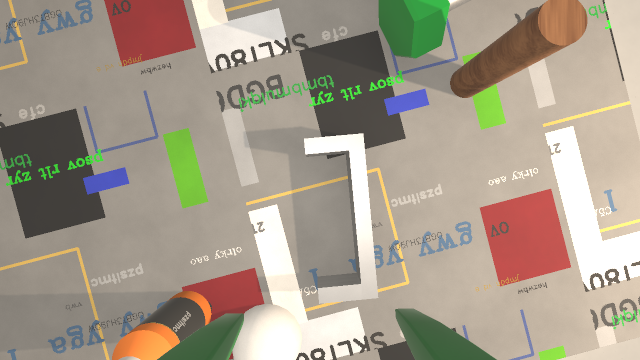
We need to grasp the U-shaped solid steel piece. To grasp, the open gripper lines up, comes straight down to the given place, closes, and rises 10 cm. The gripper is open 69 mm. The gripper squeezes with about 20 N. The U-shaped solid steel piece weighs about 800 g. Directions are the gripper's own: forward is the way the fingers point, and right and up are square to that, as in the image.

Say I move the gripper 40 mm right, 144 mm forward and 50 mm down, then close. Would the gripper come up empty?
Yes.
